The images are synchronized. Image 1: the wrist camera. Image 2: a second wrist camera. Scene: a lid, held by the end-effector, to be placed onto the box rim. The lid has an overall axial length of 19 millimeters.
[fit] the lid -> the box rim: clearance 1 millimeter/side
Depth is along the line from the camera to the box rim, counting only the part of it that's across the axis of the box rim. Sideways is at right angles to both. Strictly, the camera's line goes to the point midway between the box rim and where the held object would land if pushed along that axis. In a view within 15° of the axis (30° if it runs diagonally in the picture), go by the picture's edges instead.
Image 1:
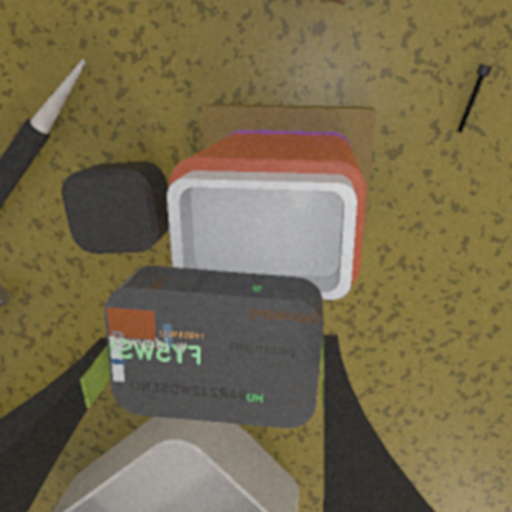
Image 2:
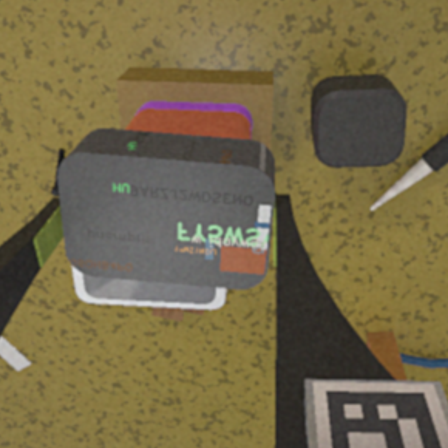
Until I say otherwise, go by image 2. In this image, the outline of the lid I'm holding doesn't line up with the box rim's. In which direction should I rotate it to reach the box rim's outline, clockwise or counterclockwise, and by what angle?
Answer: Counterclockwise, 3°.

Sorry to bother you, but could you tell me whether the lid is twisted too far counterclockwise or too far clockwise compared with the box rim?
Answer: Clockwise

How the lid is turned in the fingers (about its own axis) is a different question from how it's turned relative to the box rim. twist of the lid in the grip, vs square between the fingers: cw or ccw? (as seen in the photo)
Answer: cw

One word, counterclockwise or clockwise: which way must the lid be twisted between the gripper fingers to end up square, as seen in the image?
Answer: counterclockwise

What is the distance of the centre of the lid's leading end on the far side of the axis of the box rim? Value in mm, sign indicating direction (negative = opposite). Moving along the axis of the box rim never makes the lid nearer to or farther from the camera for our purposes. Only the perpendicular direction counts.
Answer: -30.1

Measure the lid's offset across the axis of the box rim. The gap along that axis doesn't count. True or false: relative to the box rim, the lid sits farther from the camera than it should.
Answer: False

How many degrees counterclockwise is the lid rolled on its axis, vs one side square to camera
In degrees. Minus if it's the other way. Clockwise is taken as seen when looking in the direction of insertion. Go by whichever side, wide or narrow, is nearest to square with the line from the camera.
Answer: 17

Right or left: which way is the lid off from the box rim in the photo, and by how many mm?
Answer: Right, 0.7 mm

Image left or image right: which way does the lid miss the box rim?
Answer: Image right

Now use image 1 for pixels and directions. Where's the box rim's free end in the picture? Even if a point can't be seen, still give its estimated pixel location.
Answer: (261,241)

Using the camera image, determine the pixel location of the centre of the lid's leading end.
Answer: (224,332)

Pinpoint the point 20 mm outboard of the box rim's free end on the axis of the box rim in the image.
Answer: (252,263)

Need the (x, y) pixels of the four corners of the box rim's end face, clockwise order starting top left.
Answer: (166,178), (357,183), (349,299), (175,293)

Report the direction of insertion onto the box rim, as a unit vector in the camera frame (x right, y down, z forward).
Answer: [0.06, -0.42, 0.90]

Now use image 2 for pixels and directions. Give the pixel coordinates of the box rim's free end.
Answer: (147,266)

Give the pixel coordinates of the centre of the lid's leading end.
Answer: (177,193)

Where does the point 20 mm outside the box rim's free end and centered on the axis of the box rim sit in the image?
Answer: (132,306)

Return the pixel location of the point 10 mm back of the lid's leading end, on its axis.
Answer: (171,209)

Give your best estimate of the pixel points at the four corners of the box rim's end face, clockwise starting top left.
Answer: (64,220), (225,227), (225,310), (77,302)

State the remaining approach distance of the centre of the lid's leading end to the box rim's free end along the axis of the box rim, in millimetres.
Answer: 0.8 mm

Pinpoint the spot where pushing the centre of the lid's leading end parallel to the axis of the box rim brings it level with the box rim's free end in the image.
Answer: (177,192)

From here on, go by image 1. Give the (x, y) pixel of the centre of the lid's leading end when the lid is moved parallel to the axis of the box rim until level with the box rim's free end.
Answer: (225,331)
